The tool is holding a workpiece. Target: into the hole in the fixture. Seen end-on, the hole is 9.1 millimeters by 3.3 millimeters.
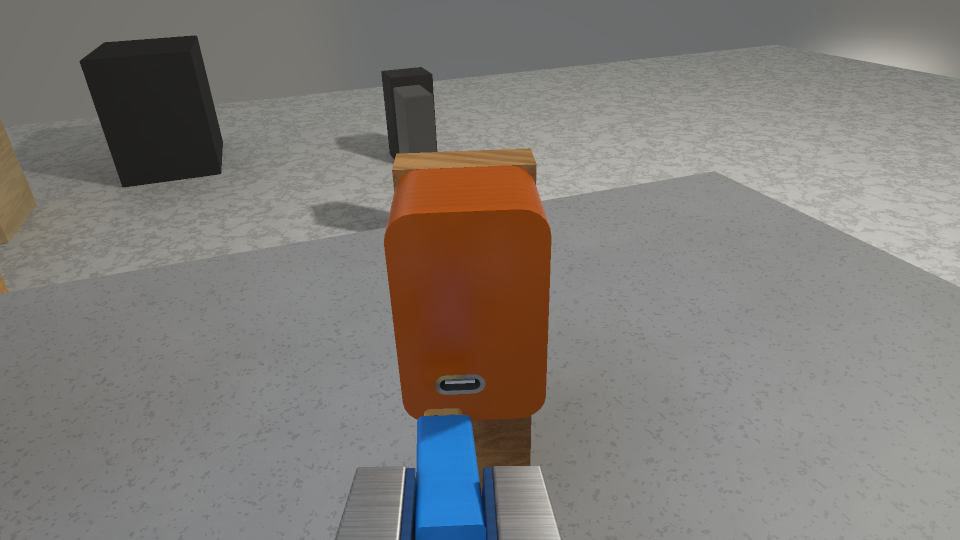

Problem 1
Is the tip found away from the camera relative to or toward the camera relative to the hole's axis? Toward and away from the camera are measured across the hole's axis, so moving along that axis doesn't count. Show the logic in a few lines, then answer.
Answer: Tip at (443, 413), hole at (460, 384)
Gap along the axis ≈ 4.5 mm
Pushed straight in, it lands at (443, 399)
Its miss has a component of 14.8 px away from the camera
Scale that way ≈ 3.46 px/mm
Offset = 14.8 / 3.46 = 4.3 mm
Final answer: away
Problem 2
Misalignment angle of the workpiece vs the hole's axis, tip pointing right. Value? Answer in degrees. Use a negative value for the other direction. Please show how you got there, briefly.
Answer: Tip at (443, 413)
30 mm back along its center line: (448, 506)
If it were straight, that would be at (440, 532)
The difference has a component of 7.9 px right
At about 5.78 px/mm, that's 7.9 / 5.78 = 1.4 mm
Its tail end leans asin(1.4 / 30) = 3° that way, so its tip points left
Final answer: -3
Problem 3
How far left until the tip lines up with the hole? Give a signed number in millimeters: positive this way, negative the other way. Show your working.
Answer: Tip at (443, 413), hole at (460, 384)
Gap along the axis ≈ 4.5 mm
Pushed straight in, it lands at (443, 399)
Its miss has a component of 16.6 px left
Scale that way ≈ 4.48 px/mm
Offset = 16.6 / 4.48 = 3.7 mm
Final answer: -3.7
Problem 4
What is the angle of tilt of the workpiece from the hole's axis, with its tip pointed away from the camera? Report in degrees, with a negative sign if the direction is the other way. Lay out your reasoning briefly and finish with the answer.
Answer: Tip at (443, 413)
30 mm back along its center line: (448, 506)
If it were straight, that would be at (440, 532)
The difference has a component of 22.5 px toward the camera
At about 3.87 px/mm, that's 22.5 / 3.87 = 5.8 mm
Its tail end leans asin(5.8 / 30) = 11° that way, so its tip points away from the camera
Final answer: 11
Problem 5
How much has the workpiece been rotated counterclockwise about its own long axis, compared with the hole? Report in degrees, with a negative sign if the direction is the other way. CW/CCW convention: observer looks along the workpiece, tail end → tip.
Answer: -3
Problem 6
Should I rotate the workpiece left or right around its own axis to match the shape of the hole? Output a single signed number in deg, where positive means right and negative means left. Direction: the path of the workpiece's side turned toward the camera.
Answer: -3
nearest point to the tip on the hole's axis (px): (460, 398)
